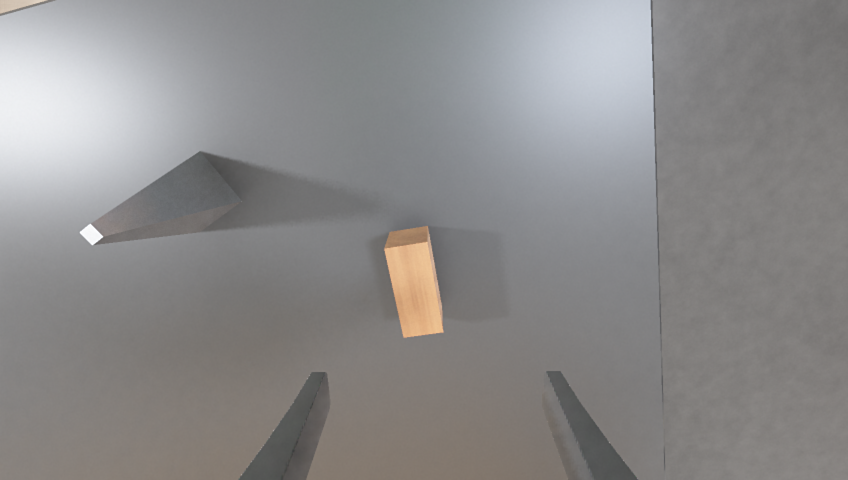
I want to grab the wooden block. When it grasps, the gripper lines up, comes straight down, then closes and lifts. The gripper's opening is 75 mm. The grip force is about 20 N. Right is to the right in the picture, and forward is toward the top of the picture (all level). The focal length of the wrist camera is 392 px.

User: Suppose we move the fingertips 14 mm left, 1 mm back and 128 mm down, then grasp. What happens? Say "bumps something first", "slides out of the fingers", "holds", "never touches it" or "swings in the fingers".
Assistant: holds
